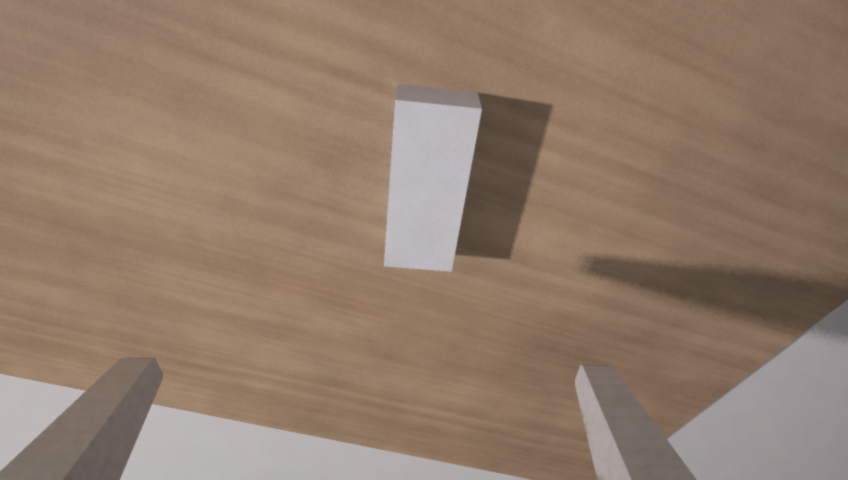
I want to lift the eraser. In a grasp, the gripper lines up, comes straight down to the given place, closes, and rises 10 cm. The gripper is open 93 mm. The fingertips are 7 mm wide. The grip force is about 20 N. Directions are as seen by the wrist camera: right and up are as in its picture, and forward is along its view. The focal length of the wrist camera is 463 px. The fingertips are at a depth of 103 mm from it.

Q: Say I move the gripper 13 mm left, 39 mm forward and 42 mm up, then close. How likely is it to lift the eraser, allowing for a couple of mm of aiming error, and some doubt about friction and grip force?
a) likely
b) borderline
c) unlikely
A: b

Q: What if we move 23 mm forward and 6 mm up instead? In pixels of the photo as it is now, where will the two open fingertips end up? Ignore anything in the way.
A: (208, 320) and (549, 326)
